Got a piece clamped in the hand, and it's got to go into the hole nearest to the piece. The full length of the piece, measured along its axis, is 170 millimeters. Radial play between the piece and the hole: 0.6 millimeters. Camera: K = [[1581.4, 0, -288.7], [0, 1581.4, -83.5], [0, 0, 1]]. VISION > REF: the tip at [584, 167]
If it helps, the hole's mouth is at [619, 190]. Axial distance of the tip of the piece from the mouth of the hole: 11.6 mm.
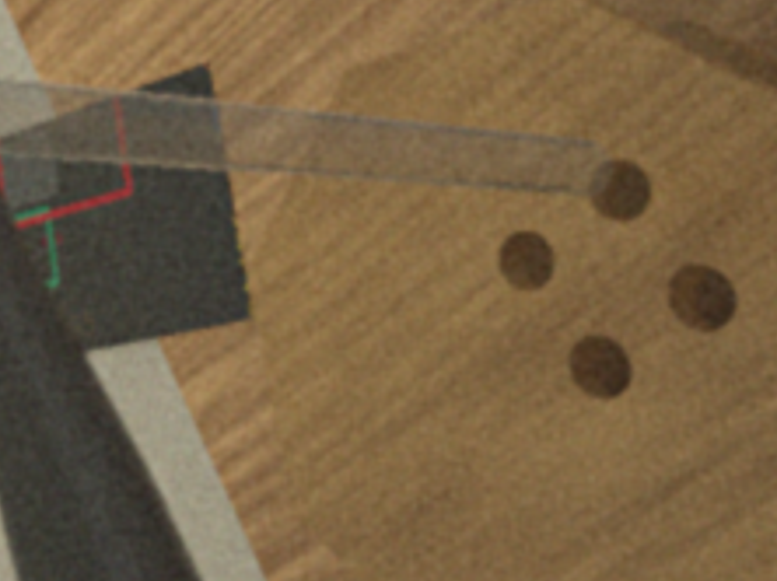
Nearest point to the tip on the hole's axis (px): [571, 183]

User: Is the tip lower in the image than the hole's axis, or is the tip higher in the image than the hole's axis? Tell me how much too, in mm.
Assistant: 2.4 mm higher
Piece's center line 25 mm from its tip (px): [476, 158]
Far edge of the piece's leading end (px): [556, 163]
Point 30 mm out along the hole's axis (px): [489, 171]

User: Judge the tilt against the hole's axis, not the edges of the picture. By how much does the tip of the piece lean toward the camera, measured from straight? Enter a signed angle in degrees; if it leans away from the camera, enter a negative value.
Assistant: -1.8°
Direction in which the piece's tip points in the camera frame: [0.84, 0.13, 0.52]

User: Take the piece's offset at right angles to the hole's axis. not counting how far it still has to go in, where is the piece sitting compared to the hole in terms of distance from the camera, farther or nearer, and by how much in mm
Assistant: nearer, 1.5 mm

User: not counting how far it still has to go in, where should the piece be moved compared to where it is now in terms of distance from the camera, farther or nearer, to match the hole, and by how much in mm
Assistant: farther, 1.5 mm
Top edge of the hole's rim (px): [622, 158]
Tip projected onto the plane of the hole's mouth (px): [631, 175]
